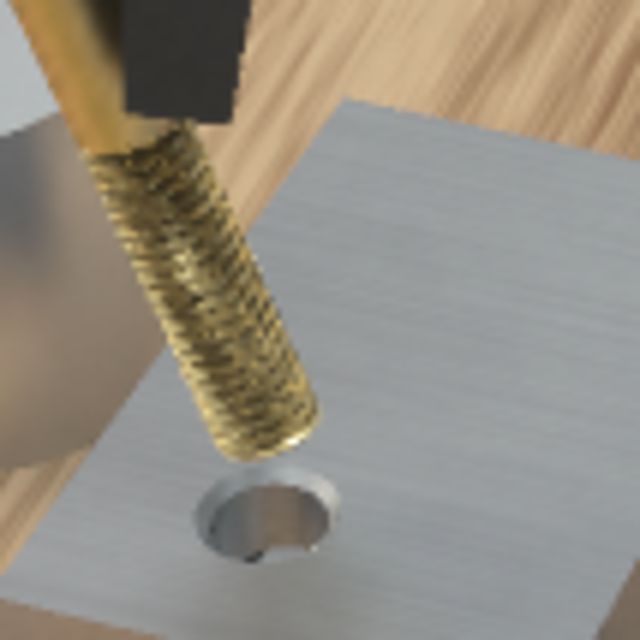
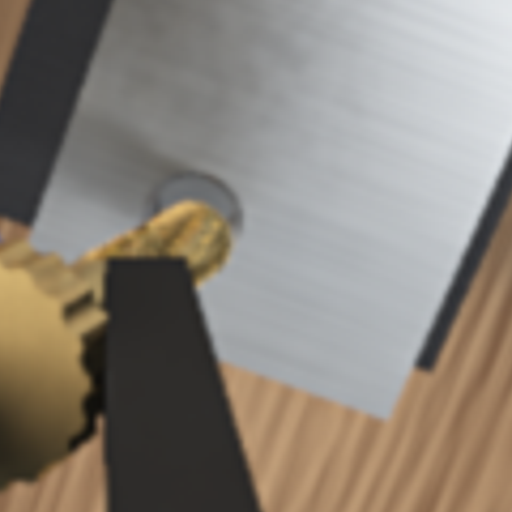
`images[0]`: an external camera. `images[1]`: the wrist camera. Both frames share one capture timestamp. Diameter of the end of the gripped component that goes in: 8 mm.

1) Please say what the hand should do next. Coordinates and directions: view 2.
Tilt the gripped component's back end 16.8° right and 6.3° away from the camera, pivoting on its tip. Shift the gripped component 0.8 mm left and 1.0 mm away from the camera. Then guide it straight in.
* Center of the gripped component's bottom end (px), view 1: [270, 430]
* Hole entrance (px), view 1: [268, 513]
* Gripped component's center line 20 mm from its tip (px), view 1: [165, 198]
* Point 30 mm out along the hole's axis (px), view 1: [217, 196]
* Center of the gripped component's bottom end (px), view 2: [195, 240]
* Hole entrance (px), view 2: [192, 219]
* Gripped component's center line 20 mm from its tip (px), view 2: [120, 285]
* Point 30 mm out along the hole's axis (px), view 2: [165, 344]
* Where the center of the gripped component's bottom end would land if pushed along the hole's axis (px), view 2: [201, 212]
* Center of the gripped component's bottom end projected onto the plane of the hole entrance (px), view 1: [282, 505]
